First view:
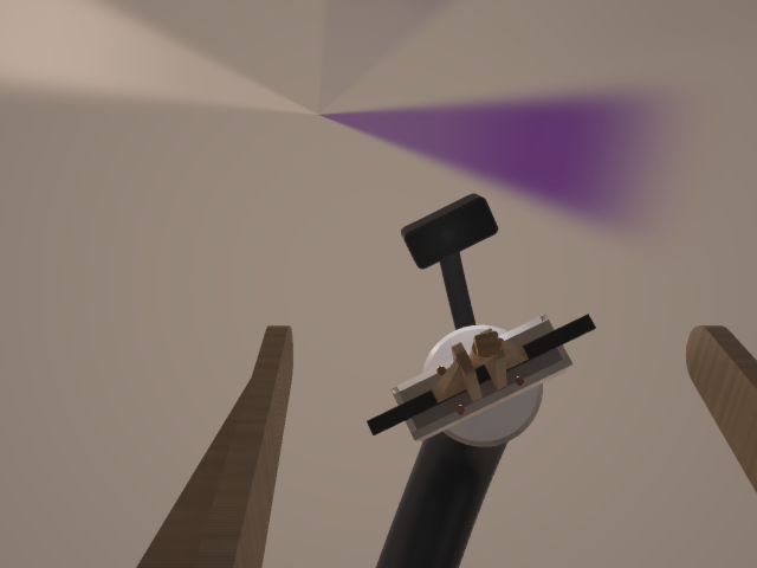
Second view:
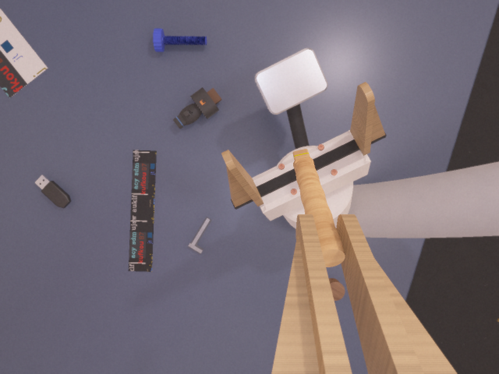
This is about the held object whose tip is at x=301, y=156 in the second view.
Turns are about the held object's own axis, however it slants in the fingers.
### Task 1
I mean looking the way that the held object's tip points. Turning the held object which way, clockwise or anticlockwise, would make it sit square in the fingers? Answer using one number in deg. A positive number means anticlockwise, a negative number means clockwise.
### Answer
-14
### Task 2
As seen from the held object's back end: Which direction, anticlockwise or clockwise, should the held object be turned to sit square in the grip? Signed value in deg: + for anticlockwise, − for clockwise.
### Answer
-14
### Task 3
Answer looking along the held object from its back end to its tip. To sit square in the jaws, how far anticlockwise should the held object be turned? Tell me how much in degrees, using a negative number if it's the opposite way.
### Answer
-14
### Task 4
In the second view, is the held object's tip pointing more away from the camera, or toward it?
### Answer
Away
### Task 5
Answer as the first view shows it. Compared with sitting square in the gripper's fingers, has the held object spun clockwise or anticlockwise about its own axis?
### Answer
Clockwise
